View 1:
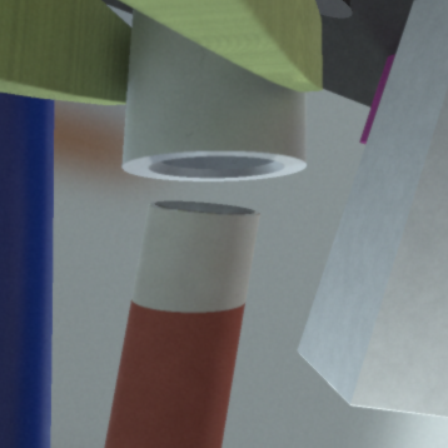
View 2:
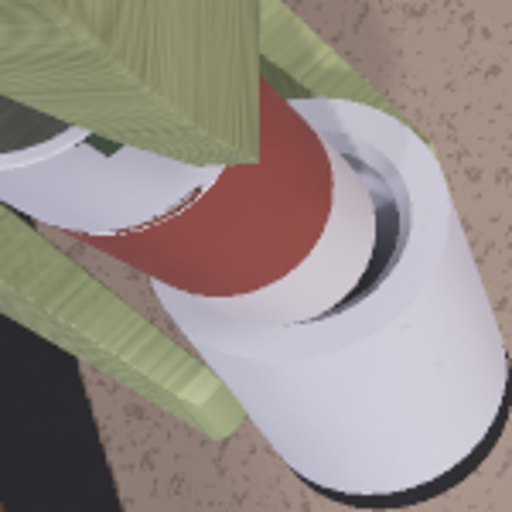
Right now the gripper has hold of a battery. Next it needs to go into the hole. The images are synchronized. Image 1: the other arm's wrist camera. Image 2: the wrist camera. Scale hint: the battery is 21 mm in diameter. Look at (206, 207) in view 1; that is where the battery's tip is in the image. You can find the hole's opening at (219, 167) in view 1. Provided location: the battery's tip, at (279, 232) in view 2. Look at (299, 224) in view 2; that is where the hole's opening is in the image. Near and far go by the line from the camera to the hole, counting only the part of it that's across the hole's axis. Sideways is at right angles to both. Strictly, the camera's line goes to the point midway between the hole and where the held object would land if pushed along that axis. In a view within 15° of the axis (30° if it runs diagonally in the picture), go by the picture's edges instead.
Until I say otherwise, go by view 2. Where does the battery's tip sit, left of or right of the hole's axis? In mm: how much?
2.3 mm left
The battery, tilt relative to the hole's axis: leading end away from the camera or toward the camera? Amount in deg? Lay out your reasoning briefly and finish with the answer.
Leading end at (279, 232)
20 mm back along its center line: (222, 190)
If it were straight, that would be at (227, 142)
The difference has a component of 36.9 px toward the camera
At about 8.56 px/mm, that's 36.9 / 8.56 = 4.3 mm
Its back end leans asin(4.3 / 20) = 12° that way, so its leading end points away from the camera
Answer: 12 deg away
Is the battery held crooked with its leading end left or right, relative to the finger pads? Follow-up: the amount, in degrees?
0 deg
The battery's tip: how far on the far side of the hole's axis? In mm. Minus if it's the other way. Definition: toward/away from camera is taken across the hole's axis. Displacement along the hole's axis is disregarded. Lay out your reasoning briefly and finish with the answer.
View 2: leading end at (279, 232), hole at (299, 224)
View 1: leading end at (206, 207), hole at (219, 167)
Let g be the gap along the axis, d the offset away from view 2's camera, and s the offset to the right in view 2
s ≈ -2.3 mm
In view 2 it looks 0.1 mm out along the axis: 0.51 g + 0.86 d + 0.01 s = 0.1
In view 1 it looks 8.0 mm out along the axis: 0.98 g - 0.18 d = 8.0
Solving: g = 7.4 mm, d = -4.2 mm
Answer: -4.2
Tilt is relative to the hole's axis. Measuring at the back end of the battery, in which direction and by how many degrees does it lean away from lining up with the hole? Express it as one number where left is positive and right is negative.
+8°
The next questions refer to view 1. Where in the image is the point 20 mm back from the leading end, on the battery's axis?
(189, 305)
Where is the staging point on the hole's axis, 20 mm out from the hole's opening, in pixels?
(216, 268)
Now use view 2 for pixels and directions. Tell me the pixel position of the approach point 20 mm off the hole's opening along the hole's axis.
(252, 138)
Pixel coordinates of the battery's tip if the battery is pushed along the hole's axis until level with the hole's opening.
(296, 261)
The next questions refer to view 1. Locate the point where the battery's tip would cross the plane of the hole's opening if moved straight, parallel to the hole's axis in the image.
(207, 171)
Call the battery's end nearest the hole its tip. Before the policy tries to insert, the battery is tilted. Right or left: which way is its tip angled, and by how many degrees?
Right, 7 degrees
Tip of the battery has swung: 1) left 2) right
2
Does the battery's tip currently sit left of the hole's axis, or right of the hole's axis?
Left
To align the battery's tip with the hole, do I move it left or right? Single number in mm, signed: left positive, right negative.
-2.2
